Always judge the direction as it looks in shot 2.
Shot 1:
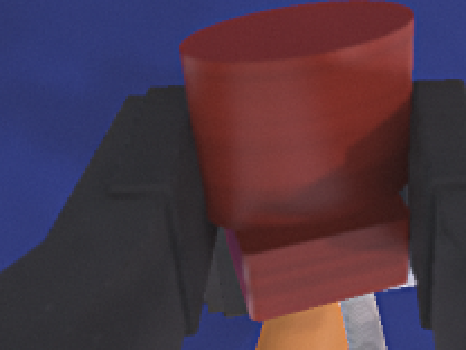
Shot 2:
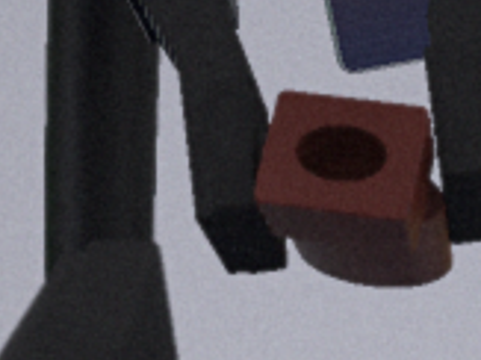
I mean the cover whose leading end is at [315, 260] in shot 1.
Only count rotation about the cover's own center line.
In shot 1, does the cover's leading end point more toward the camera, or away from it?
away

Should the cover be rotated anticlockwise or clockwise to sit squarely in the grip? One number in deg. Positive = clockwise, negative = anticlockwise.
-17.4
